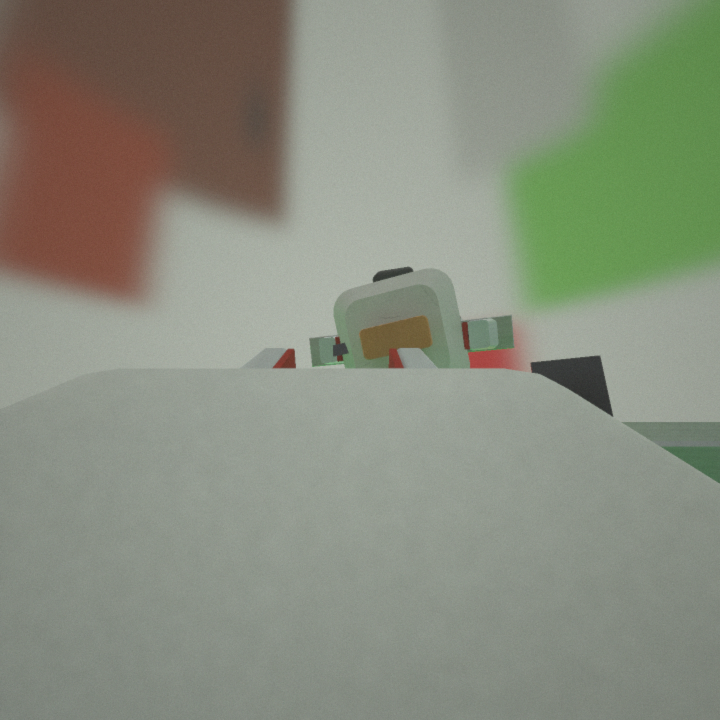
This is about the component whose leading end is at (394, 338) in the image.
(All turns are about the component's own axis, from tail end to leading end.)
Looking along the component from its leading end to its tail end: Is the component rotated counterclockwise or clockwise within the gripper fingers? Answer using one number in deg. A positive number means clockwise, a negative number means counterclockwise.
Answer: -6

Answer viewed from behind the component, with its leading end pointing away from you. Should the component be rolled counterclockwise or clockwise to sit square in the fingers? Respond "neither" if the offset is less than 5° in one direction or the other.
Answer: counterclockwise

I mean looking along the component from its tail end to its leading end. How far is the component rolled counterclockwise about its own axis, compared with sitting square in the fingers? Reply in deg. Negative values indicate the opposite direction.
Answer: -6
